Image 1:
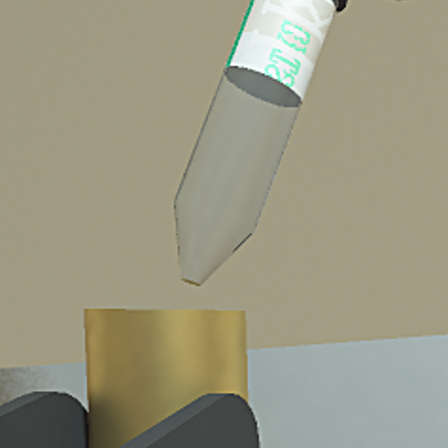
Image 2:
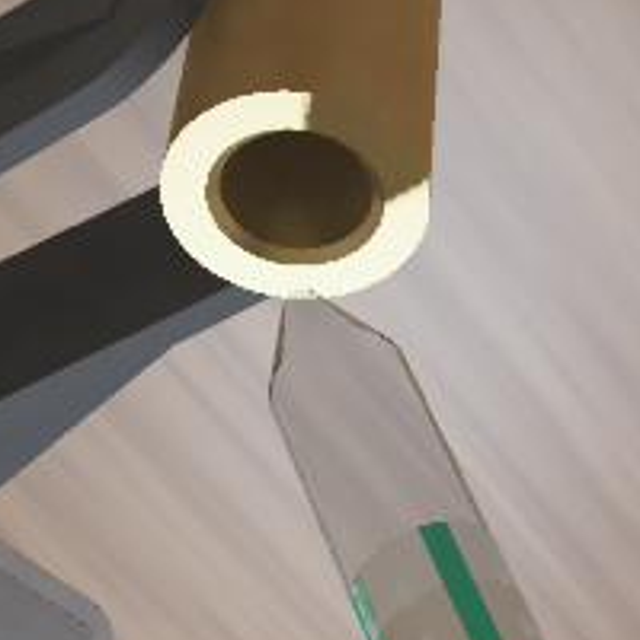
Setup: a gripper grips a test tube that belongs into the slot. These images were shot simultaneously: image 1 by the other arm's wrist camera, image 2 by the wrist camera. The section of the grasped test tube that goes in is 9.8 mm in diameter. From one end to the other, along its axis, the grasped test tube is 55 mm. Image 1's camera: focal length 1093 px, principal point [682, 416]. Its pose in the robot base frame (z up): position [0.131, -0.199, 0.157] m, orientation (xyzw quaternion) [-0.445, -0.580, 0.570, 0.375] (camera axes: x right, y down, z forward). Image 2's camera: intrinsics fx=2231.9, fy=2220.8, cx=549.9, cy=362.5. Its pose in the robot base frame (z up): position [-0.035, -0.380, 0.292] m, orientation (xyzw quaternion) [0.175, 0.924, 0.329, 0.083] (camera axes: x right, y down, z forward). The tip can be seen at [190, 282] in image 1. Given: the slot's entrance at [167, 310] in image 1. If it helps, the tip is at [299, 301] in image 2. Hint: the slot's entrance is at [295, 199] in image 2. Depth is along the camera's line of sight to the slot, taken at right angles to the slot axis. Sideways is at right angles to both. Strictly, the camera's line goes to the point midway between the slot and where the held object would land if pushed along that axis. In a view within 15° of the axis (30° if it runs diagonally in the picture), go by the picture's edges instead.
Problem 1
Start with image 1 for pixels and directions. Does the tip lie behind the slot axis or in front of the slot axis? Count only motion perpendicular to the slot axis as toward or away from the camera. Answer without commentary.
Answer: In front
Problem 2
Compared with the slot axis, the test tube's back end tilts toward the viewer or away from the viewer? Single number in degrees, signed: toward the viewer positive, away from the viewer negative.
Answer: -8
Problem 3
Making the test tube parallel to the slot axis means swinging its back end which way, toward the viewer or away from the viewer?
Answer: Toward
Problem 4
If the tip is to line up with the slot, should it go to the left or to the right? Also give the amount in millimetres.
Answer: Left, 3 mm
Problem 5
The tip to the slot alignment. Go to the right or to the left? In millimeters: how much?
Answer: Left, 3 mm
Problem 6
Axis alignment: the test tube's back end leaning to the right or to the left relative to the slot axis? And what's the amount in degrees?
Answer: Right, 20 degrees
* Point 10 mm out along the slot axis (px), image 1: [164, 230]
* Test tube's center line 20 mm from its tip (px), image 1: [244, 136]
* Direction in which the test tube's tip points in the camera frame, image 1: [-0.27, 0.95, -0.18]
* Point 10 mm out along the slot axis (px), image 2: [282, 295]
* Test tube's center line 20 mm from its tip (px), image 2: [390, 499]
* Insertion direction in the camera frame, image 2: [0.00, -0.69, 0.72]
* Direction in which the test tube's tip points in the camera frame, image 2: [-0.37, -0.66, 0.66]
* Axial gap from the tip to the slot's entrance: 3 mm
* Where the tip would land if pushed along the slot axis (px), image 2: [303, 269]
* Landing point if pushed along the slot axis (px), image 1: [191, 309]
